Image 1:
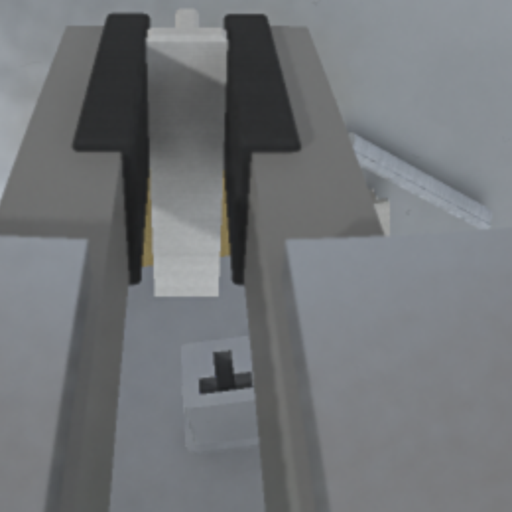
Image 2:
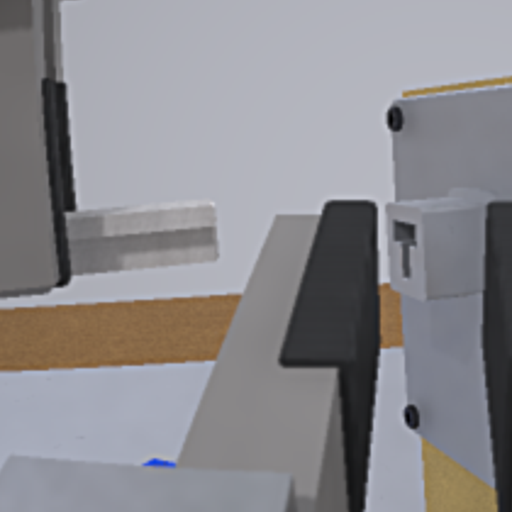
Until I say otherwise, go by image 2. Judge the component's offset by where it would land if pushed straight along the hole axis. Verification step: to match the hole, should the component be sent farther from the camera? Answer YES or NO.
YES
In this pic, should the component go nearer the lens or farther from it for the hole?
Farther
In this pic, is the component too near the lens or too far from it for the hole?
Too near
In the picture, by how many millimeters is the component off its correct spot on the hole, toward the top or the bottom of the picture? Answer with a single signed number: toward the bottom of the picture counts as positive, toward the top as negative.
-8 mm
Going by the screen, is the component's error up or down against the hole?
The error is up on the screen.
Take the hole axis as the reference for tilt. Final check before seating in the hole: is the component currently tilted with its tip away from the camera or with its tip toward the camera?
It is tilted with its tip 8° toward the camera.
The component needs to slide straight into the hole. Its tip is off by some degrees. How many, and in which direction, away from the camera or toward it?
8 degrees, toward the camera.
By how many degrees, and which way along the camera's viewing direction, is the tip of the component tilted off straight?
8° toward the camera
